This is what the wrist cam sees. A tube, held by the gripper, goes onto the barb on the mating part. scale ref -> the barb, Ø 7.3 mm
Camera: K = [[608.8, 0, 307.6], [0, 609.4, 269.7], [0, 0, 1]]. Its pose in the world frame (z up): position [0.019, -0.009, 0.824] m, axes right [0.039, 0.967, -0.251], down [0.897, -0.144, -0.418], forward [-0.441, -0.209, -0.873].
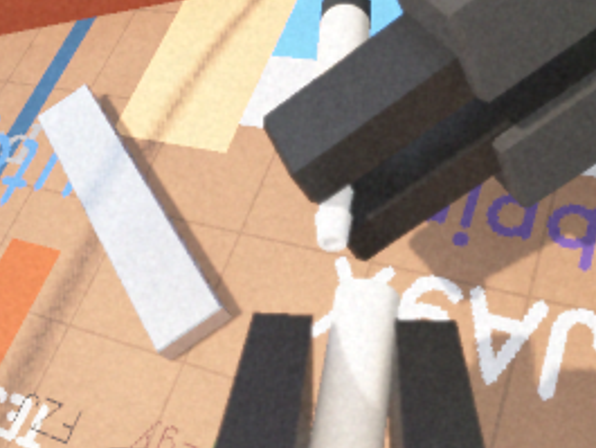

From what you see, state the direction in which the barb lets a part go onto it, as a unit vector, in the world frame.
[-0.99, 0.08, -0.13]
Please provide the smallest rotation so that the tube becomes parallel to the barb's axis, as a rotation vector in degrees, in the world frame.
[-1, 2, 6]
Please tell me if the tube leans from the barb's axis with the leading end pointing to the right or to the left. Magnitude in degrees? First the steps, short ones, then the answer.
Leading end at (368, 295)
20 mm back along its center line: (353, 394)
If it were straight, that would be at (366, 396)
The difference has a component of 12.3 px to the left
At about 5.83 px/mm, that's 12.3 / 5.83 = 2.1 mm
Its rear end leans asin(2.1 / 20) = 6° that way, so its leading end points to the right
Answer: right, 6°
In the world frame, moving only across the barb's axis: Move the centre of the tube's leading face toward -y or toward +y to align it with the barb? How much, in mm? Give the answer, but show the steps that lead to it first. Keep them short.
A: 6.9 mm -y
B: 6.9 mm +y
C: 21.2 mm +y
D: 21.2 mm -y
Move to the right ≈ -7.4 mm, along [0.10, 0.97, -0.21]
Move further from the camera ≈ -1.4 mm, along [0.11, -0.22, -0.97]
y: -7.4 × 0.97 + -1.4 × -0.22 = -6.9 mm
Answer: A
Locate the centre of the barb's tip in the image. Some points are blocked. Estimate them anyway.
(332, 243)
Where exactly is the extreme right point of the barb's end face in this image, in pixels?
(346, 243)
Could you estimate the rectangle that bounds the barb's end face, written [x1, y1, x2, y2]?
[317, 234, 346, 251]
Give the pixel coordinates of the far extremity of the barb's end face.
(332, 251)
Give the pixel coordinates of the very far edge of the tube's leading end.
(366, 311)
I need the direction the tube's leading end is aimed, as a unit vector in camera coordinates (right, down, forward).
[0.18, -0.83, 0.54]
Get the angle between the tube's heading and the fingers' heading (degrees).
28°
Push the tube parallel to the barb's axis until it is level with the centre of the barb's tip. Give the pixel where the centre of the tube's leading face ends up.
(369, 248)
